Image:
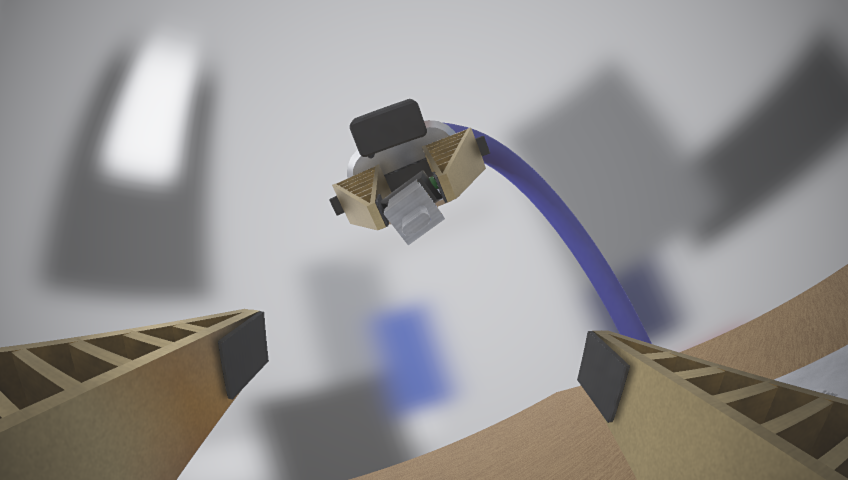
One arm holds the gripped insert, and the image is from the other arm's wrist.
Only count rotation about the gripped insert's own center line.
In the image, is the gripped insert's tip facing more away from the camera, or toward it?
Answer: Toward

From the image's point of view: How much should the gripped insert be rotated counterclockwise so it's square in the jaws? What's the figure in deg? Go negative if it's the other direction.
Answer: -14

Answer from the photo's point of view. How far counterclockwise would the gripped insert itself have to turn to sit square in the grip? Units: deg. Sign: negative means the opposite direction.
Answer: -14

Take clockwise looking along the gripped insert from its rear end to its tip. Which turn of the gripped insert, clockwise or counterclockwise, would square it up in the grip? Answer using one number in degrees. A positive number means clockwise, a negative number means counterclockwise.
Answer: -14
